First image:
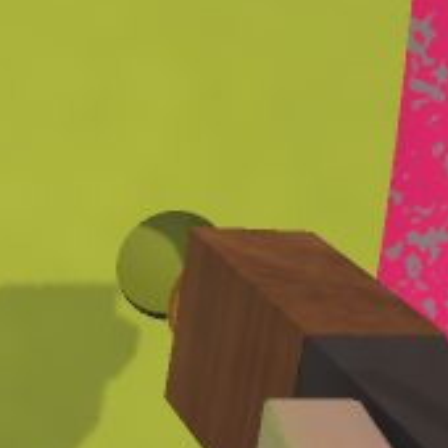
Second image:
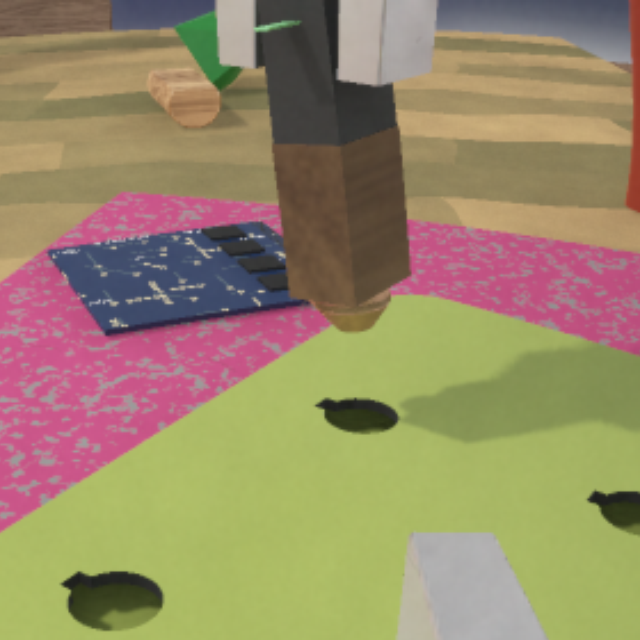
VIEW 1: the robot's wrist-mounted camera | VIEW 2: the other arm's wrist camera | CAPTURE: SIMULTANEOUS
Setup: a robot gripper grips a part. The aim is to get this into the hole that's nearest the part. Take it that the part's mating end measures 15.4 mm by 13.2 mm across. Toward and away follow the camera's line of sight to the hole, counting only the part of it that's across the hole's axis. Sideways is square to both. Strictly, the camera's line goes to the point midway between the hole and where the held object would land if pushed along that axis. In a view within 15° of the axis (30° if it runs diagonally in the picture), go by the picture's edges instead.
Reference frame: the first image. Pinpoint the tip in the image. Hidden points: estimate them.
(212, 289)
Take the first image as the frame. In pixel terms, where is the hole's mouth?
(173, 266)
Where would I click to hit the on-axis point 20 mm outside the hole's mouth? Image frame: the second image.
(367, 317)
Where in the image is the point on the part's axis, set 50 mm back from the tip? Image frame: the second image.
(325, 42)
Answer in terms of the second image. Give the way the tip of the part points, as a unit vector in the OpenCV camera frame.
[0.15, 0.85, 0.51]
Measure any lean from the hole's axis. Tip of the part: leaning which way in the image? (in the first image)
Left
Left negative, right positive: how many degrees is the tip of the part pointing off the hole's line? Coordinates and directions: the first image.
-7.1°
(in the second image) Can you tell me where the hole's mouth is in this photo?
(361, 415)
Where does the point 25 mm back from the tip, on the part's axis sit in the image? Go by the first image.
(310, 387)
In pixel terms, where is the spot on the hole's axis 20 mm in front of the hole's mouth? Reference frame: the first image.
(209, 330)
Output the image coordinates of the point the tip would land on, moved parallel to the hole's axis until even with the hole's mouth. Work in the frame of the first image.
(175, 228)
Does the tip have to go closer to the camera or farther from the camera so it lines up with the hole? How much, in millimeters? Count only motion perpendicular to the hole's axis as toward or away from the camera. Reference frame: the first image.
farther, 4.1 mm
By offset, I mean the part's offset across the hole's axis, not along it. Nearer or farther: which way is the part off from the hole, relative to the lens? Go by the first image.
Nearer
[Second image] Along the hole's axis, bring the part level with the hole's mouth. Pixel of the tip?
(349, 425)
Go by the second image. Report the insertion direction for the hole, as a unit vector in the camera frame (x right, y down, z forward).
[0.03, 0.82, 0.58]
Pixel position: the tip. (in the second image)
(355, 326)
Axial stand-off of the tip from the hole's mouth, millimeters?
20.1 mm
